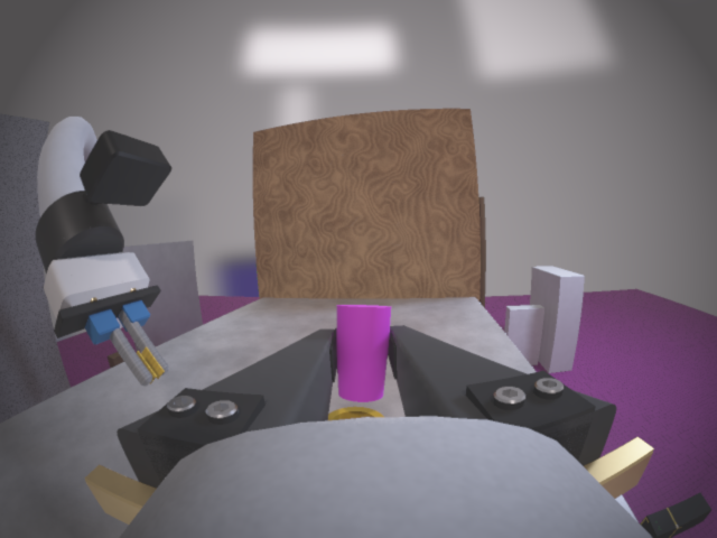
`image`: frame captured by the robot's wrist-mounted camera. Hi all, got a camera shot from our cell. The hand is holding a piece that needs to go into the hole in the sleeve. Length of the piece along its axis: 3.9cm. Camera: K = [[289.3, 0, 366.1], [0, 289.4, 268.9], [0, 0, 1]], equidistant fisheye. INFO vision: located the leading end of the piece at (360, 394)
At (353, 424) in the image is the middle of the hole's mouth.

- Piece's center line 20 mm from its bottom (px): (362, 349)
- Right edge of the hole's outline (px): (378, 423)
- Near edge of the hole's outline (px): (354, 440)
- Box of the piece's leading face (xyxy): [338, 387, 383, 402]
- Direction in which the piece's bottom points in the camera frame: [-0.04, 1.00, -0.09]
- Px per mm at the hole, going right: 2.3

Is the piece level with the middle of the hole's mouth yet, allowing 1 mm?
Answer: No
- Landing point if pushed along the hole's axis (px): (362, 419)
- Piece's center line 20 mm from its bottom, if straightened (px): (358, 353)

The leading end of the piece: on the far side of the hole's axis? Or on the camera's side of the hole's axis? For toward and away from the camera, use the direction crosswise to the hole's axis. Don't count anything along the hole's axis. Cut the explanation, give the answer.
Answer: Far side

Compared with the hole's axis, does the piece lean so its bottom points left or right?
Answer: Left

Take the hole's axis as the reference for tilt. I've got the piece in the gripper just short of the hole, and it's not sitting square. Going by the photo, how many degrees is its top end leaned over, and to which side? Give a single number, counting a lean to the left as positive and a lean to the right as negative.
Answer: -5.2°

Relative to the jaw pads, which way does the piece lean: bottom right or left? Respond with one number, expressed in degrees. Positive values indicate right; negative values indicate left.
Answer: -4.7

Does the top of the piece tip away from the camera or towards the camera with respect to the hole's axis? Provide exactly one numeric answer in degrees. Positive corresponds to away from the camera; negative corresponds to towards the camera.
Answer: 12.1

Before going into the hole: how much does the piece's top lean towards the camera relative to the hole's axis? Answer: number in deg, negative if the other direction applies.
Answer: -12.1
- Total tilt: 13.2 degrees
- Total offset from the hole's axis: 5.4 mm
